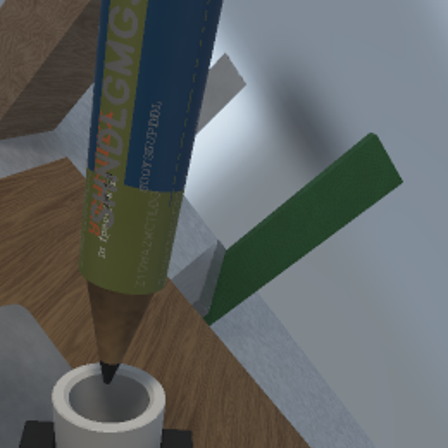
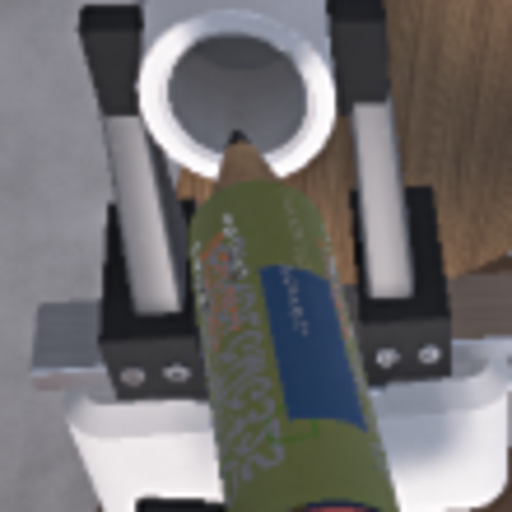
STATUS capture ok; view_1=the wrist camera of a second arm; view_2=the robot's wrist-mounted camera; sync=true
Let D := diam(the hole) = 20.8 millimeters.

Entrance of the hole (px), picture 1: [109, 393]
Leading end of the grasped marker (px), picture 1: [107, 381]
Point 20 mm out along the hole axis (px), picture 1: [110, 324]
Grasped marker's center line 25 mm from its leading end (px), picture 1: [120, 287]
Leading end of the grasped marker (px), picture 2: [237, 135]
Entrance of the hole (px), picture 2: [238, 102]
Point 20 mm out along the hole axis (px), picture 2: [238, 179]
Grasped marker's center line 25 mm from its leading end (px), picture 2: [255, 228]
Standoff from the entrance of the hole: 5.3 mm
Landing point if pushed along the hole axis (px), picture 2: [237, 116]
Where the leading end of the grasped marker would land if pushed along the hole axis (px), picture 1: [106, 398]
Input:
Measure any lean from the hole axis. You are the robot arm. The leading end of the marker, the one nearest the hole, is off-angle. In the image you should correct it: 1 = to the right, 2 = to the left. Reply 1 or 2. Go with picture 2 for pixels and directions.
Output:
1
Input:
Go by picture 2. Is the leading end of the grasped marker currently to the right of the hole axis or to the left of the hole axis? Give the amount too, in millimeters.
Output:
0.2 mm left
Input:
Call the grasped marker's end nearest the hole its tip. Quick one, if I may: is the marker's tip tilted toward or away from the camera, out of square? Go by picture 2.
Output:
Away
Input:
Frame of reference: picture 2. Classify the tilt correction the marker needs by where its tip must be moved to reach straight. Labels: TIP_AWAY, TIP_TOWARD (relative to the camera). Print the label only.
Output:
TIP_TOWARD
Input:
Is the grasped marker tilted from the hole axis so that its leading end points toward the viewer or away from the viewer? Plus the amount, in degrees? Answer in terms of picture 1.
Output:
1.8 degrees toward
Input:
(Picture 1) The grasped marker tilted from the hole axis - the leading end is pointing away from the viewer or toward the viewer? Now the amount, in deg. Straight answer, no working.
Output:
1.8 degrees toward
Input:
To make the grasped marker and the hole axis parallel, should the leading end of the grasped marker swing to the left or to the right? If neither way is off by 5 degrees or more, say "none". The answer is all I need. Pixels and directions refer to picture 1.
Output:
Right
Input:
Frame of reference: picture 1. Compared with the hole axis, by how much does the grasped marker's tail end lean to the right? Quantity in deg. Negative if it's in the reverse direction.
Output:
6.2
